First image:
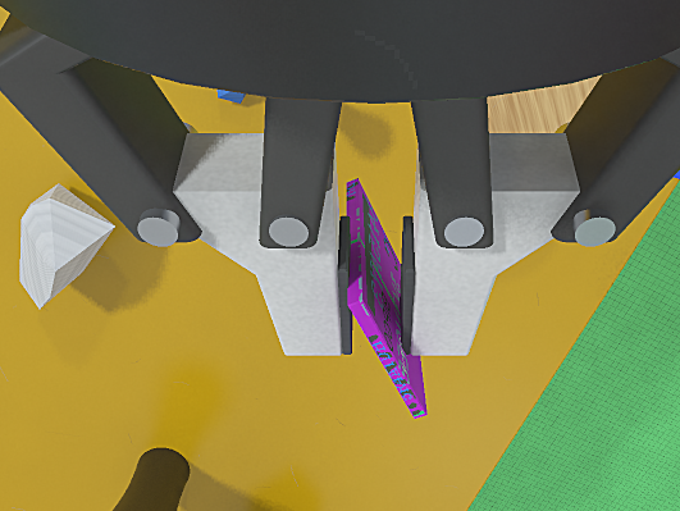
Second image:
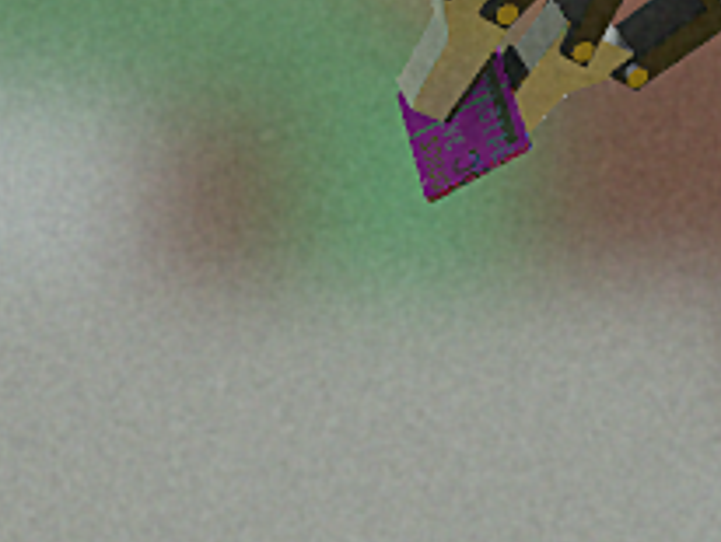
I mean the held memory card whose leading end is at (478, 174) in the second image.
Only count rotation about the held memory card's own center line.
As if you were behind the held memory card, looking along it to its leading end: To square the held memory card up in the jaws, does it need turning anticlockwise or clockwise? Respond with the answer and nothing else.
clockwise
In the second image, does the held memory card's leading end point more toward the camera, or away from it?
toward
